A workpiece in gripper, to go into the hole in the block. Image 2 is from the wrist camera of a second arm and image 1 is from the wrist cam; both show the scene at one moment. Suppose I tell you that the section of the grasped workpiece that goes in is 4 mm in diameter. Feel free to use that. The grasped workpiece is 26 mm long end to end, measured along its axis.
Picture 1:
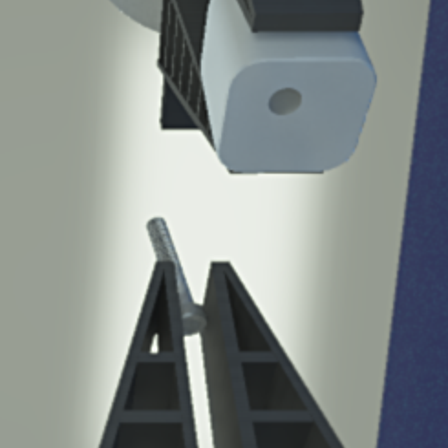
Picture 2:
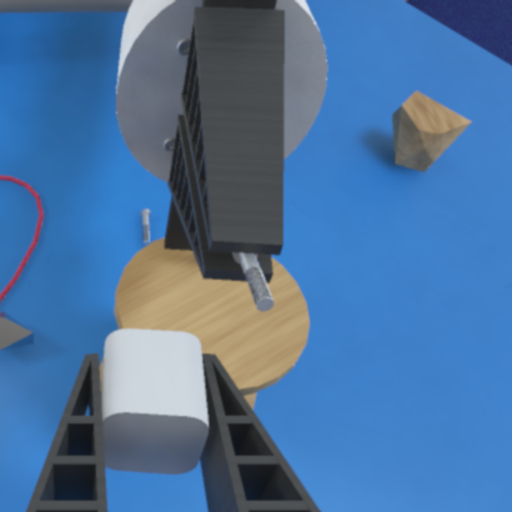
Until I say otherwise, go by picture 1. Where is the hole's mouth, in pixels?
(285, 101)

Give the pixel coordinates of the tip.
(155, 223)

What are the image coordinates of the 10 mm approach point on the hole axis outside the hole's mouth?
(296, 140)

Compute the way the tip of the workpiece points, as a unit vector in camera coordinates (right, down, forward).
[-0.15, -0.72, 0.68]

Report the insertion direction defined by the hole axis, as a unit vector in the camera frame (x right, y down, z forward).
[0.00, -0.75, 0.66]

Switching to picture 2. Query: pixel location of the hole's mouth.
(135, 355)

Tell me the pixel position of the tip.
(265, 304)

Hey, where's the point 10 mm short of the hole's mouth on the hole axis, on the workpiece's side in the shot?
(135, 327)

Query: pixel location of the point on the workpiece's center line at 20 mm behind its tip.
(248, 259)

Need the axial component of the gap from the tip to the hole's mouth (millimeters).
0.4 mm

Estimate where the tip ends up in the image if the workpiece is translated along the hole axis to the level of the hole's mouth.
(265, 306)

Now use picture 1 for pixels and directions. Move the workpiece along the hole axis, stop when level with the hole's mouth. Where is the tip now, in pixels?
(155, 222)

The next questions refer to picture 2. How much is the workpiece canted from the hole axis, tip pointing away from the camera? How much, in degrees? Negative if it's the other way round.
-8.2

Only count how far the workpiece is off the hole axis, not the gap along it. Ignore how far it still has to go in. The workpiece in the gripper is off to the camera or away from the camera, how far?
To the camera, 12.3 mm.

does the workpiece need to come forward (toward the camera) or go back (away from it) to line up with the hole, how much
back, 12.3 mm

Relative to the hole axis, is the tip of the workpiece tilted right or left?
right
